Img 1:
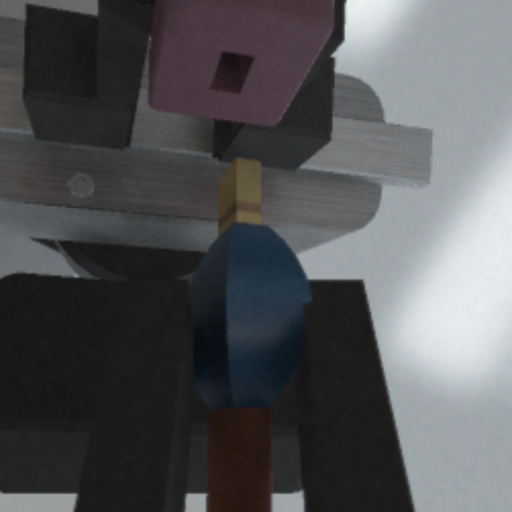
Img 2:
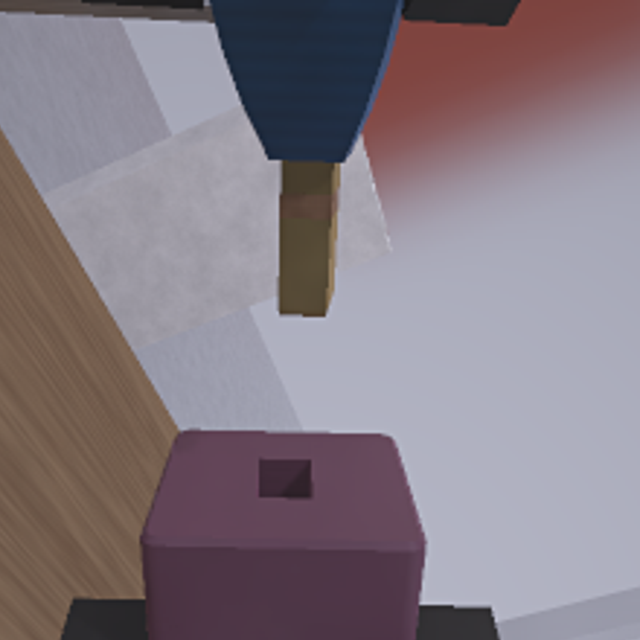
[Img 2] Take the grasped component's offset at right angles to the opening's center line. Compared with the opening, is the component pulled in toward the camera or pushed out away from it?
Pulled in
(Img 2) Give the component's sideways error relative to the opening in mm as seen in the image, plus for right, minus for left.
+1 mm
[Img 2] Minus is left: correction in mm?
-1 mm
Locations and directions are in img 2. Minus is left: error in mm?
1 mm
